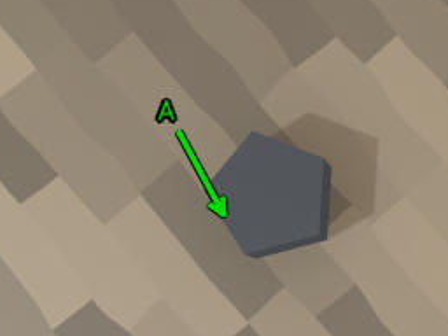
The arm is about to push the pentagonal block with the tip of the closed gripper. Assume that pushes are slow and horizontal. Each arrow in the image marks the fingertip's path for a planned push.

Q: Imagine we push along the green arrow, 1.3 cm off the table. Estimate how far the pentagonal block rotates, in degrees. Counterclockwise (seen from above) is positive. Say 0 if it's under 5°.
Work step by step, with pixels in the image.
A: The push goes from (179, 132) to (223, 214).
In the image, it goes mostly down.
The center of mass is at (273, 197).
The push's line passes left of the center of mass.
Pushing down, left of the center of mass, turns it counterclockwise.
Answer: 39
